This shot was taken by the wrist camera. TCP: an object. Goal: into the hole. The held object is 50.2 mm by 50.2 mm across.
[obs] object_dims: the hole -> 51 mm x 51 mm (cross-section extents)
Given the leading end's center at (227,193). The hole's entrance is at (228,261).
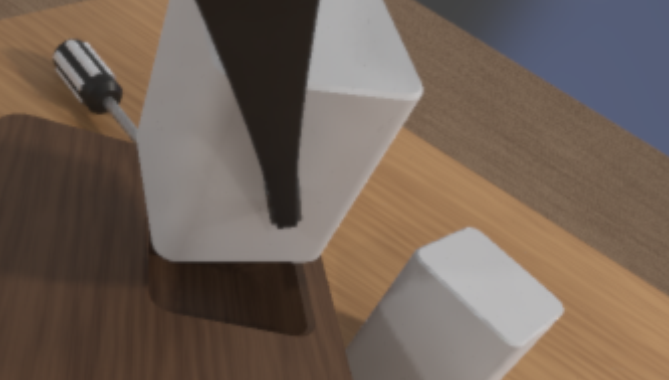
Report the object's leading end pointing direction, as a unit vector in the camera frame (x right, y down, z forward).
[-0.33, 0.57, 0.75]

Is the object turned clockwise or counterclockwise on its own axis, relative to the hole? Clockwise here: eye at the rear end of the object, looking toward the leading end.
Counterclockwise

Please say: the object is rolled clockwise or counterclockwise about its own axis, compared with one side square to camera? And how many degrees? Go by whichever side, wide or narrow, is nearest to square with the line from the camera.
Counterclockwise, 27 degrees

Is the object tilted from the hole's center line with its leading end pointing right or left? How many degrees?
Right, 1 degree

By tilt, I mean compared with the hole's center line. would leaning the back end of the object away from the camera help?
yes

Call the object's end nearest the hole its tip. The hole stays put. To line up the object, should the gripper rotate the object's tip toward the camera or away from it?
Rotate the tip 13° toward the camera.

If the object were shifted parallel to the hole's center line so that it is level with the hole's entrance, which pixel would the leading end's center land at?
(200,251)
